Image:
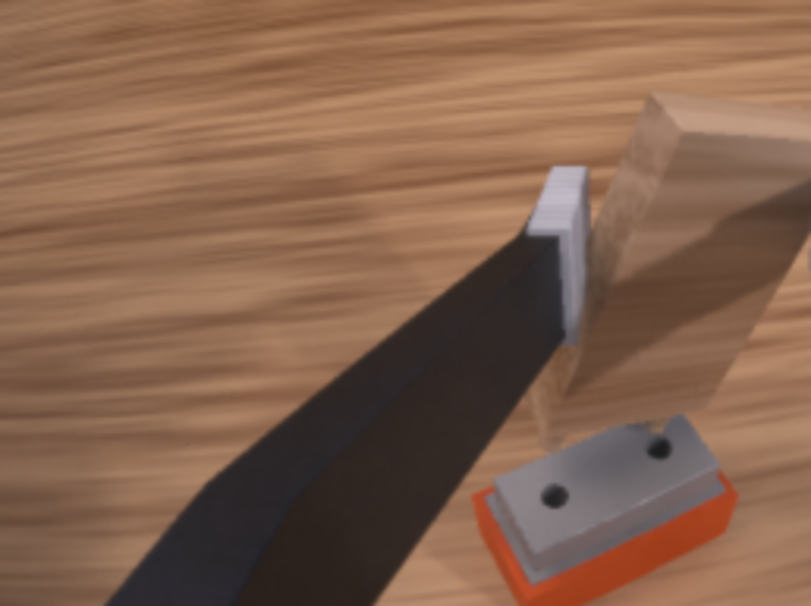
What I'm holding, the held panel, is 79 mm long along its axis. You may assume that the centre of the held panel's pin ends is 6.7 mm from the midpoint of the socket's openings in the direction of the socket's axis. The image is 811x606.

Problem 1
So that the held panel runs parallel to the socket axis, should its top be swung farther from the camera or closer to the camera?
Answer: Closer
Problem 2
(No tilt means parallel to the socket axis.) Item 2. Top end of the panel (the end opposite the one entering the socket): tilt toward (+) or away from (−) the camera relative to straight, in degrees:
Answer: -11°
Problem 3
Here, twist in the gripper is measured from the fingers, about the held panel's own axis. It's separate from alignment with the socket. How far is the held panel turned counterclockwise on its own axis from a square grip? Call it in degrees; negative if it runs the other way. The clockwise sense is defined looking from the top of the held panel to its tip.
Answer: 31
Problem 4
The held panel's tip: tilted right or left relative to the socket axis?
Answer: Left
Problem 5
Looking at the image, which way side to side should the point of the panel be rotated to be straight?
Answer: Right
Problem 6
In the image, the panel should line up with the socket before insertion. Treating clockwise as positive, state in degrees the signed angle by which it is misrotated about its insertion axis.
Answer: +3°
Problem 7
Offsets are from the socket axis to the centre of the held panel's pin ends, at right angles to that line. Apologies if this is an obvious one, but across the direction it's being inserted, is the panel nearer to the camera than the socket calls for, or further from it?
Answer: further
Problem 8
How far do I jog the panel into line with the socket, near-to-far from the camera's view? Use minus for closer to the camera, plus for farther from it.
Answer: -5 mm
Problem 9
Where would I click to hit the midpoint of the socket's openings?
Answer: (608, 472)
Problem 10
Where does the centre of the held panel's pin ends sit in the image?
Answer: (602, 435)
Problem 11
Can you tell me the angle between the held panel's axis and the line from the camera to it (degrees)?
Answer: 44 degrees
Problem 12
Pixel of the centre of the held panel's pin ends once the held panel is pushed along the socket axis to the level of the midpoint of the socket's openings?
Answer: (601, 451)
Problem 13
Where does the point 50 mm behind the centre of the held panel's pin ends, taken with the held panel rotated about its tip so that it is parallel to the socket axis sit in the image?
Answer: (613, 277)
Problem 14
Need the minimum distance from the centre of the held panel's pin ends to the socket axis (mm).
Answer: 5 mm
